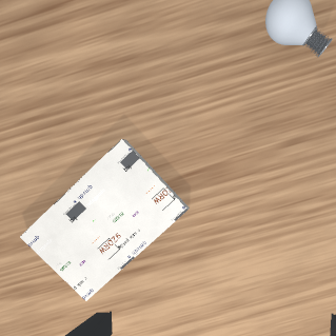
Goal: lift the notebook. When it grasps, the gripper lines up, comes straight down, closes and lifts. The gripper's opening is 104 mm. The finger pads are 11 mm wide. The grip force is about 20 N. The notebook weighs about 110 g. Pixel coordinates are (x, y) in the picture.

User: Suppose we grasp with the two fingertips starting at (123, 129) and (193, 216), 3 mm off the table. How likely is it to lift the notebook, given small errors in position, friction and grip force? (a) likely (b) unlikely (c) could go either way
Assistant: c
